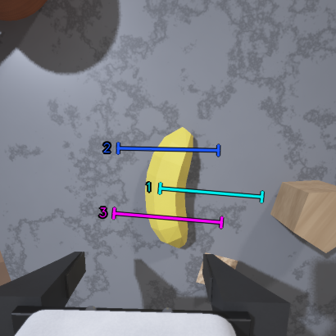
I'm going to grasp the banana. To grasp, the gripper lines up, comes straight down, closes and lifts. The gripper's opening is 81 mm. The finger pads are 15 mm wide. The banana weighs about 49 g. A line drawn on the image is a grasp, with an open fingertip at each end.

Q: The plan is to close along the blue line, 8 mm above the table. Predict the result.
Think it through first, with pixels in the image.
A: Open fingertips: (118, 148) and (218, 150)
Way in: clear.
The fingers overlap it by 19 mm from their tips.
Width at the pads: 31 mm
Once gripped, the pads press on it about 5° from head-on.
Weight: about 49 g
Center of mass: (169, 192), 34 mm horizontally from the middle of where it's gripped
The pads can hold that.
Answer: It's held firmly, and lifts cleanly.
